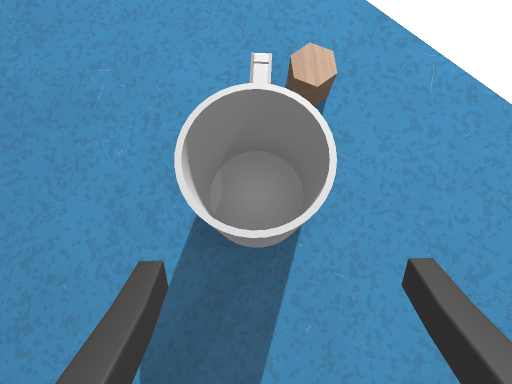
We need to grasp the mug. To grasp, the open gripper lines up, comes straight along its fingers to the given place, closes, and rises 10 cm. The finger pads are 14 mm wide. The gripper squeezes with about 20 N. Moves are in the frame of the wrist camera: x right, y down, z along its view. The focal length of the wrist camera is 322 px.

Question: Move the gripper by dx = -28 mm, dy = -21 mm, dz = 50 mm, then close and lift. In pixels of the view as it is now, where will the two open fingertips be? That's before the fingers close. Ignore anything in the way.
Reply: [139, 212] and [308, 210]

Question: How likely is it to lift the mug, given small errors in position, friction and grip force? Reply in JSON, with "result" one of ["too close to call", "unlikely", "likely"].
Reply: {"result": "unlikely"}

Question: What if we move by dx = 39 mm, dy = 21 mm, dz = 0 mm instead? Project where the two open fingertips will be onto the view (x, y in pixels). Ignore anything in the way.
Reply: [267, 330] and [506, 328]

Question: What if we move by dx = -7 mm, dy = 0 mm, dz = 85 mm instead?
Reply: [192, 241] and [333, 239]
